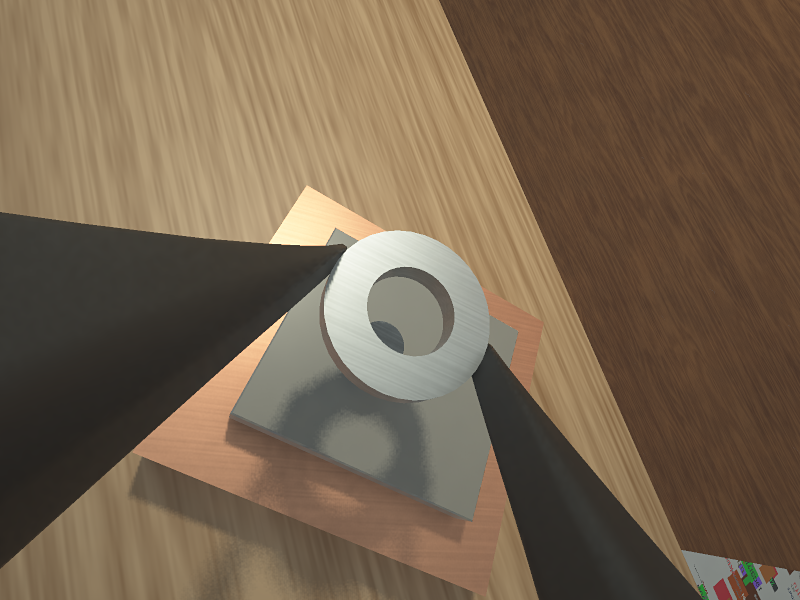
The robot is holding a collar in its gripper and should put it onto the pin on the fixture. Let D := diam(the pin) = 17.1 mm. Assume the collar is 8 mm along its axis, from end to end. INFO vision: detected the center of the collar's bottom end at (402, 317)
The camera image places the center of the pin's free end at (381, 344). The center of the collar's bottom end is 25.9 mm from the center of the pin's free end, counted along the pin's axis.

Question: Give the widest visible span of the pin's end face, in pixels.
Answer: 48 px

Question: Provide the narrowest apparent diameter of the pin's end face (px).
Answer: 44 px

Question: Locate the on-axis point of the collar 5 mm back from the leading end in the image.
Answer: (408, 312)

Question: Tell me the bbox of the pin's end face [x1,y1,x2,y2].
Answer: [358, 321, 404, 368]

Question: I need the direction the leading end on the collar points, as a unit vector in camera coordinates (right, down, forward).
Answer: [-0.33, 0.32, 0.89]

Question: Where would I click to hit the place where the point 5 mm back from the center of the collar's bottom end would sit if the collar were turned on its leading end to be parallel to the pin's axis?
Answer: (409, 312)

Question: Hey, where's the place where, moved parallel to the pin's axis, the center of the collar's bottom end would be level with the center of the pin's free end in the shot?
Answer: (374, 340)

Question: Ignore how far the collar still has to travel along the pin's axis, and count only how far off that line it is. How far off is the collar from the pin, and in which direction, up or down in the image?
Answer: 1.1 mm up

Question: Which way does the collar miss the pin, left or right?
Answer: left

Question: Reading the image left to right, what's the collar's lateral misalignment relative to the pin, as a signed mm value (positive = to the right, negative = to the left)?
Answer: -2.6 mm
